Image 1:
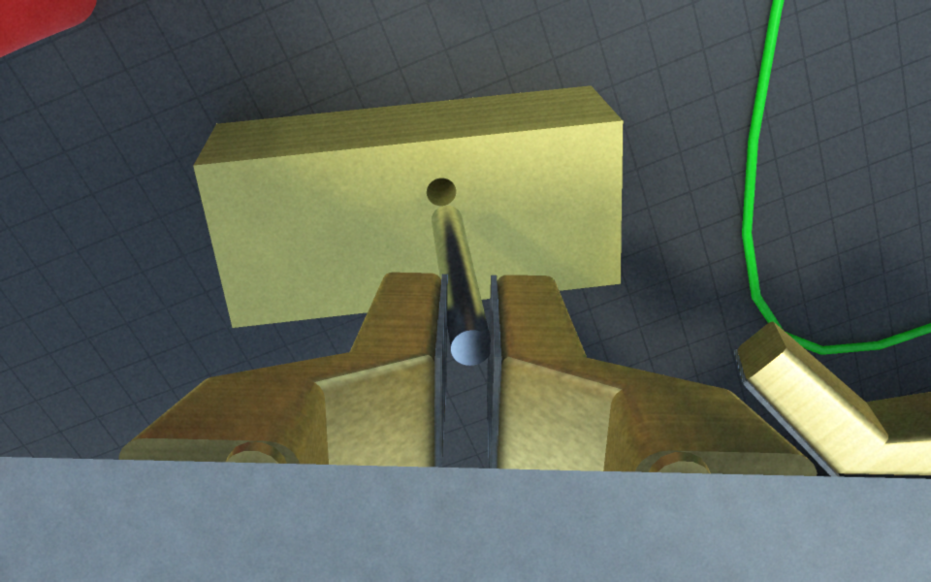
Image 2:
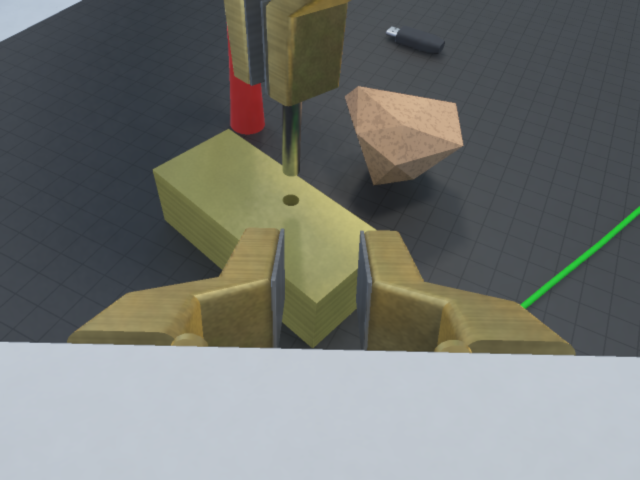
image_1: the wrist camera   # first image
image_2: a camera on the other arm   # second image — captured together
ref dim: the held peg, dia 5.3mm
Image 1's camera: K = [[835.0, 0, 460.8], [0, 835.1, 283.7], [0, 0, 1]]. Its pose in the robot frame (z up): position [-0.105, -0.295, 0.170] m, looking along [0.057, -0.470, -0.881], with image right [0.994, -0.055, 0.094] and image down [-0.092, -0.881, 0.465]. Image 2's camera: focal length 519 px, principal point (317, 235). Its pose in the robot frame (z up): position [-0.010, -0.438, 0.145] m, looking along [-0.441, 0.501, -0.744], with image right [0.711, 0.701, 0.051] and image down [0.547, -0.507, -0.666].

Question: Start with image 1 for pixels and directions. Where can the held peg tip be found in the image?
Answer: (446, 219)

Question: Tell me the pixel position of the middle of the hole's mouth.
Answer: (441, 192)

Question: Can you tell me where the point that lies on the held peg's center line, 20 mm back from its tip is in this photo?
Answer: (456, 272)

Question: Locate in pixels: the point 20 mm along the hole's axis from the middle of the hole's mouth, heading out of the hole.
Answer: (450, 236)

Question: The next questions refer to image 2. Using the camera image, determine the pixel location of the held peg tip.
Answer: (291, 170)

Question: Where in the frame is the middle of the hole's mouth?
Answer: (290, 200)

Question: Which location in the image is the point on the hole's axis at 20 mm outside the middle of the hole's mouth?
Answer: (291, 152)

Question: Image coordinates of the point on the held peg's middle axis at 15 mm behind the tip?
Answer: (291, 131)

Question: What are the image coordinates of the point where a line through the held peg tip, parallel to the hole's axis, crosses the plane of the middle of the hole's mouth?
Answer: (290, 200)

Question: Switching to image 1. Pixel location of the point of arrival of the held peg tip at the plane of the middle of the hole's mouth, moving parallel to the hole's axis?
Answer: (441, 192)

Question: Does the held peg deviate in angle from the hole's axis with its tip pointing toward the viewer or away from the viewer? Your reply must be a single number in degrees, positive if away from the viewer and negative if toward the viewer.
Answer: 0

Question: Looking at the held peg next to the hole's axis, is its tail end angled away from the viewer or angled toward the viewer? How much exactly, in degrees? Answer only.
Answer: 0°

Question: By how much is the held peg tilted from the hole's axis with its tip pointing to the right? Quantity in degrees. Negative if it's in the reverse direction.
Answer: 0
